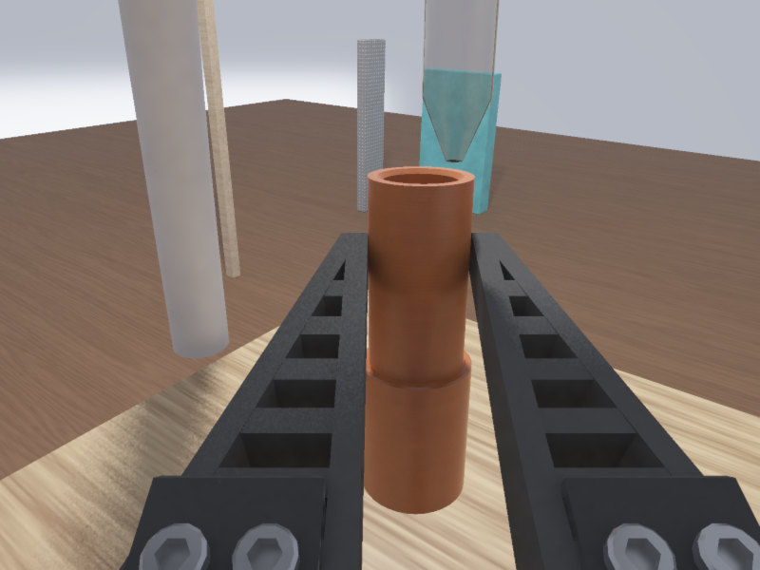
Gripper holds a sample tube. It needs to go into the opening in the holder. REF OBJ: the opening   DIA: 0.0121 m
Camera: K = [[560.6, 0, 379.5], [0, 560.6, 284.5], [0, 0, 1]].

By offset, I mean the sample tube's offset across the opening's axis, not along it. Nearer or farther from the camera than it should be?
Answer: nearer
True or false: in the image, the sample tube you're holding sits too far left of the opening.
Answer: False
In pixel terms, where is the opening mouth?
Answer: [420, 175]
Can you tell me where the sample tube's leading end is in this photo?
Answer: [454, 161]
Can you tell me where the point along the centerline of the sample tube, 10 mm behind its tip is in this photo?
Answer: [457, 85]
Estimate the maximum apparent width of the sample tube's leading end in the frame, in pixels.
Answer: 17 px
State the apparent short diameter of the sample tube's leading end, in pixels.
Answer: 3 px
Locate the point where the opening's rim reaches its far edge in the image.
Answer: [421, 168]
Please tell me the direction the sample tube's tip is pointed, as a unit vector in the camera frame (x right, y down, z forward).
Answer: [0.00, 0.93, 0.36]
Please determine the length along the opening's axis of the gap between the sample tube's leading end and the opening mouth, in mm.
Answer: 3.5 mm
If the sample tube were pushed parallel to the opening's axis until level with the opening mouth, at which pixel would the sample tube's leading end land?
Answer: [452, 185]
